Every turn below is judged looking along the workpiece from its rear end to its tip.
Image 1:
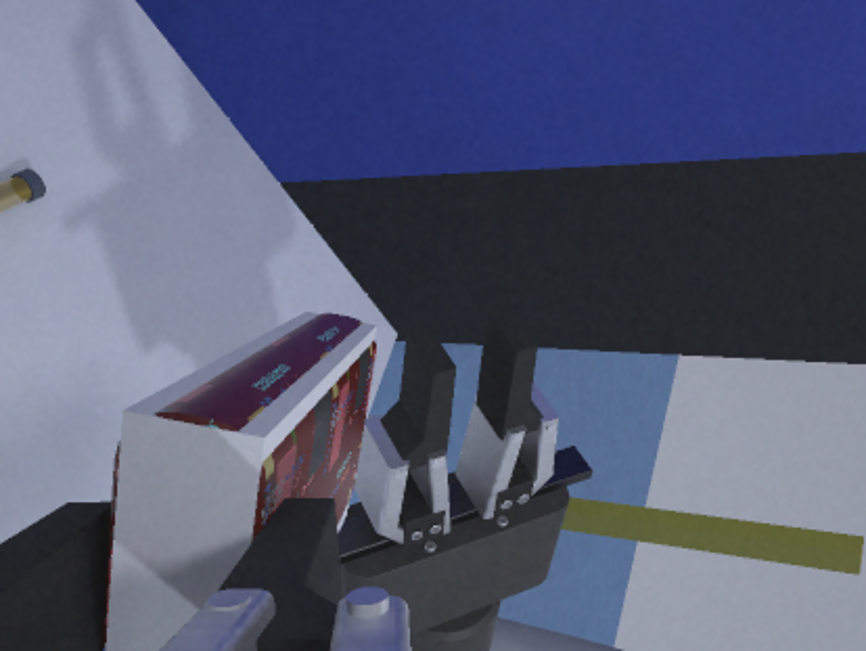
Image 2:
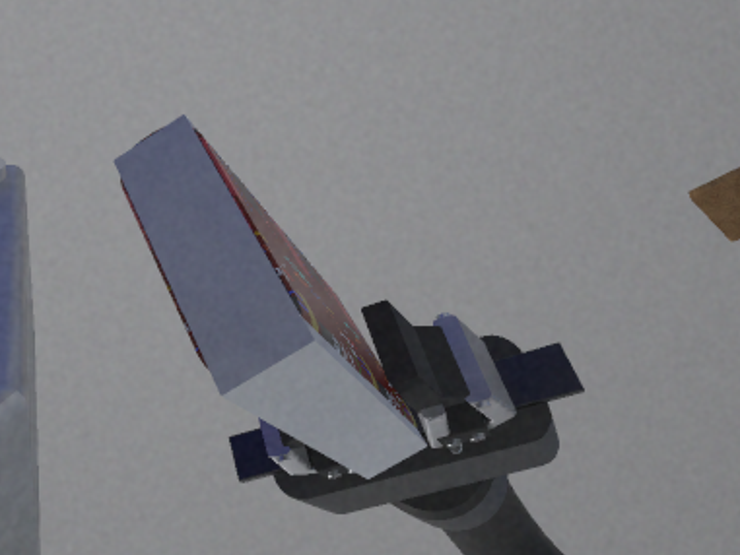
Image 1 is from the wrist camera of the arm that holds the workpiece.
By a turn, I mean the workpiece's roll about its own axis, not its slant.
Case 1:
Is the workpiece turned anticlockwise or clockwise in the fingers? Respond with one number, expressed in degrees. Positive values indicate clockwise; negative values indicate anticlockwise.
13
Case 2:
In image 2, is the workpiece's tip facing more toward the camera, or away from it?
toward
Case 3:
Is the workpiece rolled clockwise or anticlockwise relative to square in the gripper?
clockwise
